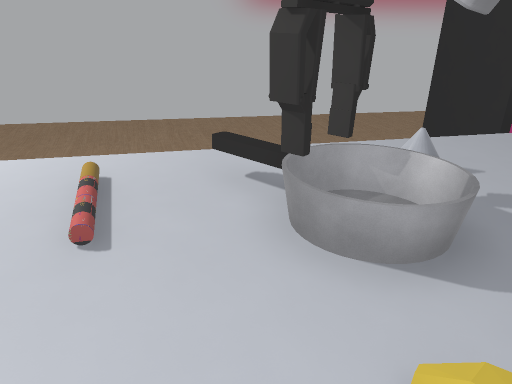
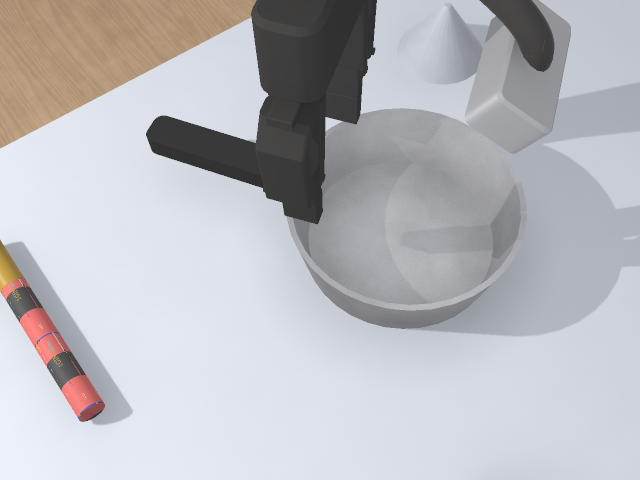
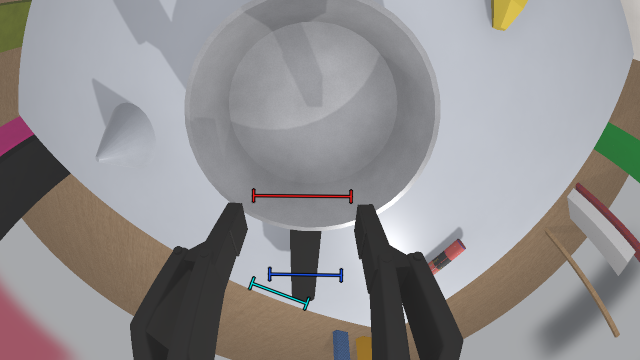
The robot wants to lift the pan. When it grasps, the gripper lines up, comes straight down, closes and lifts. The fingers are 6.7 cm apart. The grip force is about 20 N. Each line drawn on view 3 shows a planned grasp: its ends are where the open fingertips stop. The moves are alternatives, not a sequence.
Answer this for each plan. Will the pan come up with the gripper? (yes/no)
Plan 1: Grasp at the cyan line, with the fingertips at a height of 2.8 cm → no
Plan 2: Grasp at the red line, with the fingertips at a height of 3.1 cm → no
